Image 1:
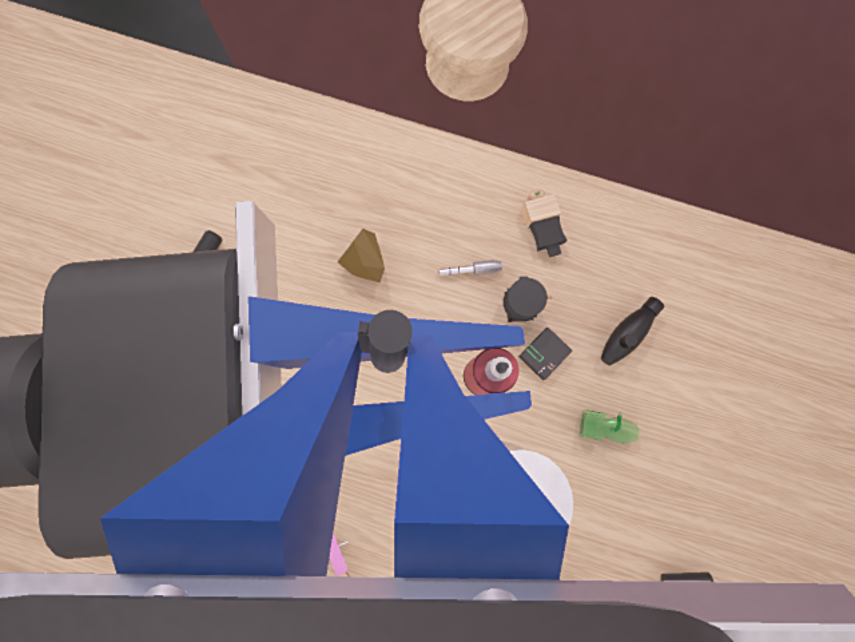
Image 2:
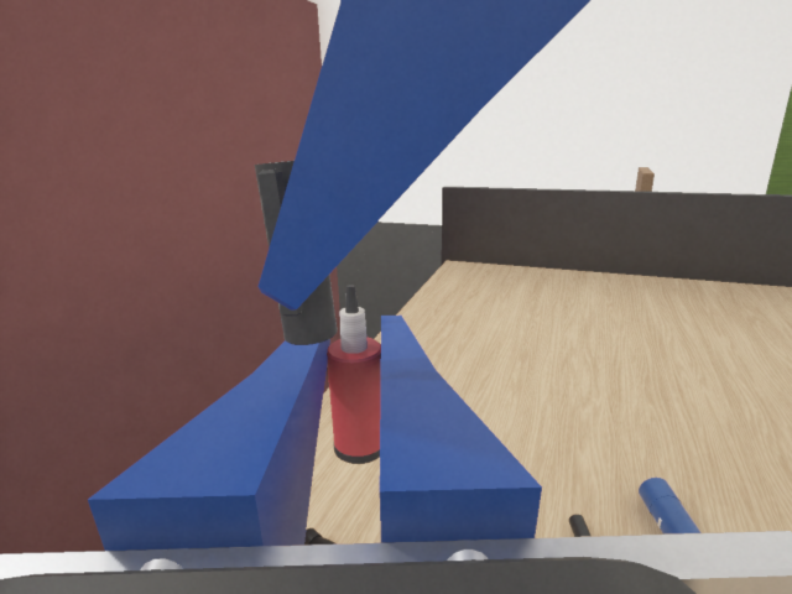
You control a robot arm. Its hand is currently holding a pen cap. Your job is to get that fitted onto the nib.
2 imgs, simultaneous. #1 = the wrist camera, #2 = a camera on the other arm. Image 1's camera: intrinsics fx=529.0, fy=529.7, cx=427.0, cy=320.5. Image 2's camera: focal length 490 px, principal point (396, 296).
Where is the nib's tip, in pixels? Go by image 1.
(505, 365)
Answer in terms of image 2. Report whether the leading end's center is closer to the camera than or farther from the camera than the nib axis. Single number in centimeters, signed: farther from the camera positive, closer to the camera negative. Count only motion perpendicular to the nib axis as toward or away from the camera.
-3.2
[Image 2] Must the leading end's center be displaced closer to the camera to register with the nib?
no
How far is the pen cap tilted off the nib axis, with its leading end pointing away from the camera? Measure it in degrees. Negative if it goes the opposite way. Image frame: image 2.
-5
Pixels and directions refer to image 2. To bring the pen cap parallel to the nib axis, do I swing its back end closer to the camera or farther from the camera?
closer
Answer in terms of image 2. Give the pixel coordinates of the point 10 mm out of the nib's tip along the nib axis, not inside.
(348, 247)
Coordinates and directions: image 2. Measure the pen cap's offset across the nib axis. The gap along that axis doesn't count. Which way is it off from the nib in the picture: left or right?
Left
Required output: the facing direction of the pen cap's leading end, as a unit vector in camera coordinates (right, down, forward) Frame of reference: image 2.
[0.09, 0.95, 0.29]
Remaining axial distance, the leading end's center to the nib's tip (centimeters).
0.2 cm
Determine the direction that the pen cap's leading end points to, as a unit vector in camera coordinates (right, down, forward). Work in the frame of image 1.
[-0.09, 0.24, 0.97]
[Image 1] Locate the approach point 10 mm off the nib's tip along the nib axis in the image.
(511, 362)
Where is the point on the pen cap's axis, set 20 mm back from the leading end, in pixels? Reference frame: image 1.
(389, 341)
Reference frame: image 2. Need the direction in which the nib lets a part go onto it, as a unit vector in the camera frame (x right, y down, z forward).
[0.02, 0.93, 0.36]
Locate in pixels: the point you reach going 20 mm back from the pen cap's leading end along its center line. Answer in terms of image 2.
(294, 230)
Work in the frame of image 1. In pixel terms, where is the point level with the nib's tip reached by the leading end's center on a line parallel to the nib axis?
(388, 356)
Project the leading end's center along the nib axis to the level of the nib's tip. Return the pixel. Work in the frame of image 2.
(312, 345)
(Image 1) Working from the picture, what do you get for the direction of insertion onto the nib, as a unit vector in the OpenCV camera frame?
[-0.02, 0.16, 0.99]
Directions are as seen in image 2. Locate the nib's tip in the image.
(350, 285)
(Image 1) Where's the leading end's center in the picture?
(387, 355)
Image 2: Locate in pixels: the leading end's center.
(311, 335)
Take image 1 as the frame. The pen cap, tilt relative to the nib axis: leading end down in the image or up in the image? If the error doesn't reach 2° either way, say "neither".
down
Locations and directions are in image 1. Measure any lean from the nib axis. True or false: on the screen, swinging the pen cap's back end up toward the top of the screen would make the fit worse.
True
